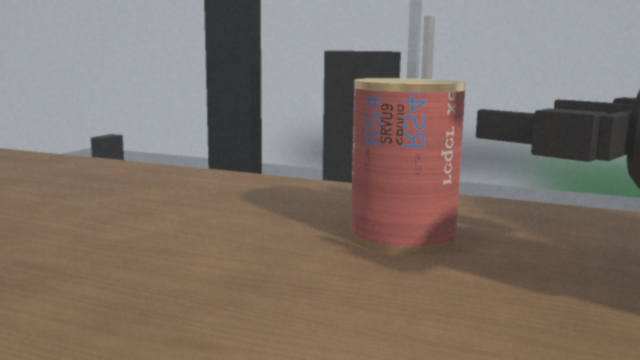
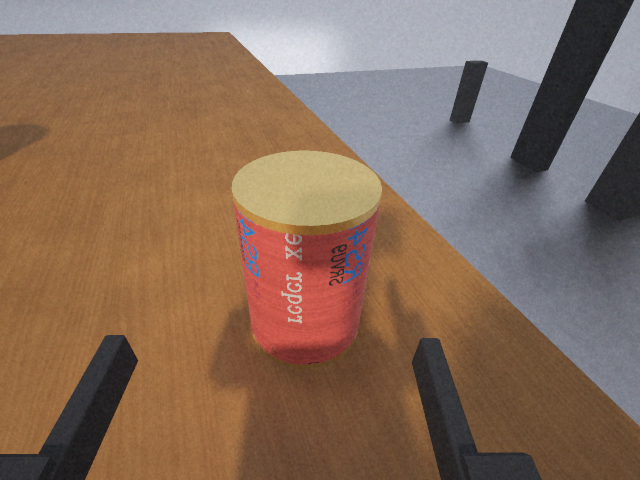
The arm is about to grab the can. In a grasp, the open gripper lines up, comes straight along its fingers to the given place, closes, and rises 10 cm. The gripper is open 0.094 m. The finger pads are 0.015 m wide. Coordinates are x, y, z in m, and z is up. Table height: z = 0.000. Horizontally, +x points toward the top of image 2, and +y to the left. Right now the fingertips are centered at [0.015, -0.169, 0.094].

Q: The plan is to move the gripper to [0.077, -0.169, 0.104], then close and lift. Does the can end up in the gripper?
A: No

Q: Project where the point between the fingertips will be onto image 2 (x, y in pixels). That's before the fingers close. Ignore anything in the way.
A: [289, 215]

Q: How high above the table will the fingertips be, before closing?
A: 0.104 m
